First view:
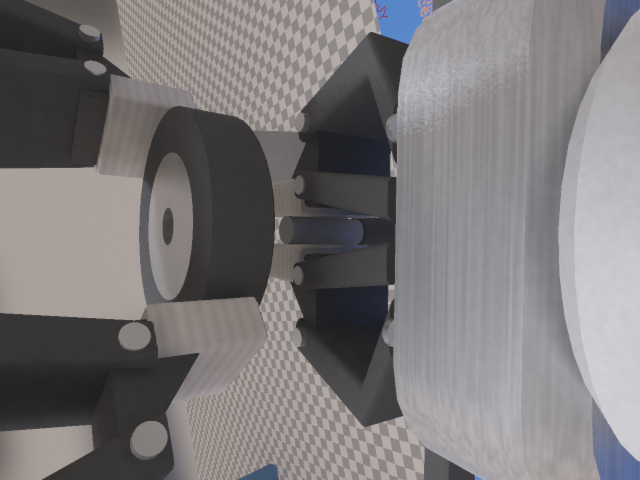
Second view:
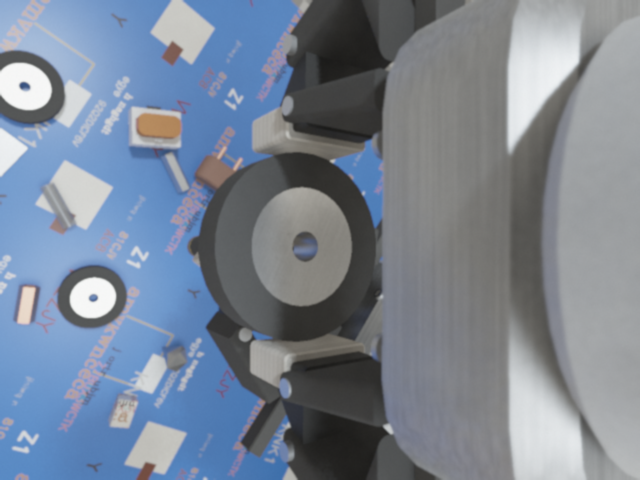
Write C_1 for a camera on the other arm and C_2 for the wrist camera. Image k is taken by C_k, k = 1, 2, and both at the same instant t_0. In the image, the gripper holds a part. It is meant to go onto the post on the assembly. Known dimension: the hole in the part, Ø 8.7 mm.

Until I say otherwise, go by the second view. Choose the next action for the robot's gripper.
It's lined up and straight, so push it straight on.
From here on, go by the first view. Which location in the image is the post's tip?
(286, 230)
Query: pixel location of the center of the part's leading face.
(222, 228)
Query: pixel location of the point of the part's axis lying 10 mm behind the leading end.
(182, 226)
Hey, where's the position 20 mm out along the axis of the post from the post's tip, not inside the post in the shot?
(216, 227)
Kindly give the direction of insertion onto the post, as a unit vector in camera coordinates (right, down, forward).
[0.81, 0.01, 0.58]
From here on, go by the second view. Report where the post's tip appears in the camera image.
(255, 246)
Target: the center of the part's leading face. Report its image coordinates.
(282, 246)
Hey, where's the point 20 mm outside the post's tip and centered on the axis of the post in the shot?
(284, 246)
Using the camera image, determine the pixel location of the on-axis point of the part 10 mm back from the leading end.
(299, 246)
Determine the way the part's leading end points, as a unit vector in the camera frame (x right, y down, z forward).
[-0.57, 0.01, 0.82]
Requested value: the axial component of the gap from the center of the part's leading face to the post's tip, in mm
18 mm
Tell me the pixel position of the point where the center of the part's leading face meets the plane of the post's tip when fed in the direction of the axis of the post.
(255, 246)
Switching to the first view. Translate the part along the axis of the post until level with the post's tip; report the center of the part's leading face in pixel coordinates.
(286, 230)
